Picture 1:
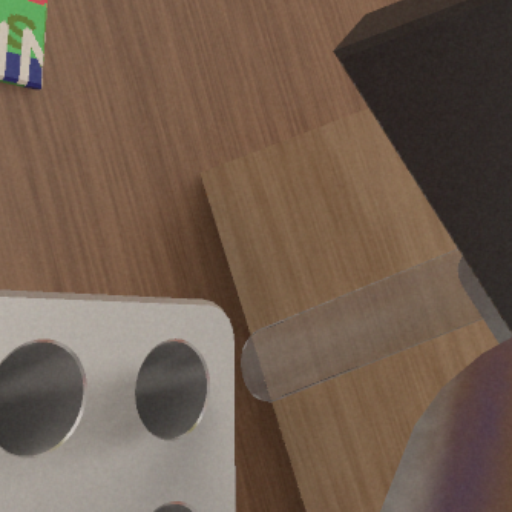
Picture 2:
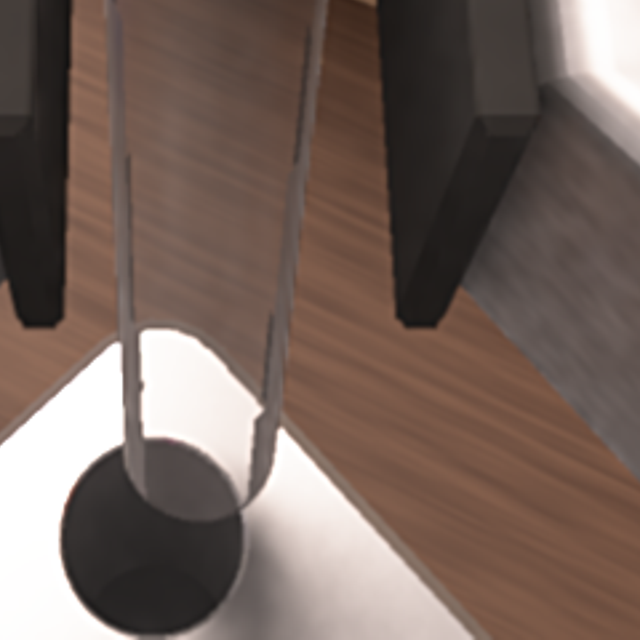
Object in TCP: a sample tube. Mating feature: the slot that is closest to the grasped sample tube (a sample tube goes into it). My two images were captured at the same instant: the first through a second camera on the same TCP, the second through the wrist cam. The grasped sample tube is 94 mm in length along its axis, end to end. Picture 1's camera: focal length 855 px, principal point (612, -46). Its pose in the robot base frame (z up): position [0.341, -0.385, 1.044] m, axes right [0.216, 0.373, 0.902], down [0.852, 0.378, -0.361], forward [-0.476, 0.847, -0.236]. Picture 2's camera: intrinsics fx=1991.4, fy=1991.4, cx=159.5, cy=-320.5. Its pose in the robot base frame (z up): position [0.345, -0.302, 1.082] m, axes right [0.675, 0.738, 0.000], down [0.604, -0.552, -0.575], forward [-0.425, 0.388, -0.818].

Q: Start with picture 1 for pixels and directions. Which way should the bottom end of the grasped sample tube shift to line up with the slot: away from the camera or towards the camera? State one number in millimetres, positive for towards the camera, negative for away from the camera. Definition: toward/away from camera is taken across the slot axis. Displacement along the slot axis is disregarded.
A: 4.1
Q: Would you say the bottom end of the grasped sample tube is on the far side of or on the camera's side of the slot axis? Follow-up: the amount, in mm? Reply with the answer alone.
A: far side, 4.1 mm
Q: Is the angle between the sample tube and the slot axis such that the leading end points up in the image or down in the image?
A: down
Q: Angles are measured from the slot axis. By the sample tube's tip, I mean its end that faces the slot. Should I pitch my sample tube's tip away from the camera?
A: Yes.
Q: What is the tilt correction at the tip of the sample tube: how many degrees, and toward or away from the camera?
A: 5° away from the camera
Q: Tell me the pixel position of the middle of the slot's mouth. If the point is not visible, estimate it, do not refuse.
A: (174, 388)
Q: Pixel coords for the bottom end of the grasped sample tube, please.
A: (262, 366)
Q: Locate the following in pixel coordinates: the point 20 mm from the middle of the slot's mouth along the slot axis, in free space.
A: (288, 352)
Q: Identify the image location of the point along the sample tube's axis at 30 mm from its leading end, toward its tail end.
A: (446, 292)
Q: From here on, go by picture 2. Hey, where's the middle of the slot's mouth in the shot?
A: (153, 535)
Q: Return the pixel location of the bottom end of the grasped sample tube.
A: (199, 448)
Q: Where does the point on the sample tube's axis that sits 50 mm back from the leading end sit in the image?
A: (214, 37)
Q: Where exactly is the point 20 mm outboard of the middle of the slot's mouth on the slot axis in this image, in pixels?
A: (151, 461)
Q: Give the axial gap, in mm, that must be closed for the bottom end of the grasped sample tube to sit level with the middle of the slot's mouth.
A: 11.8 mm
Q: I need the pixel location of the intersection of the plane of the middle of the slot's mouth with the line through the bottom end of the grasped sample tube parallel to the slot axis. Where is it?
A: (196, 492)
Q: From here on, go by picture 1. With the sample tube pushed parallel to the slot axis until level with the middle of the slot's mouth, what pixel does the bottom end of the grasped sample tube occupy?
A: (197, 386)
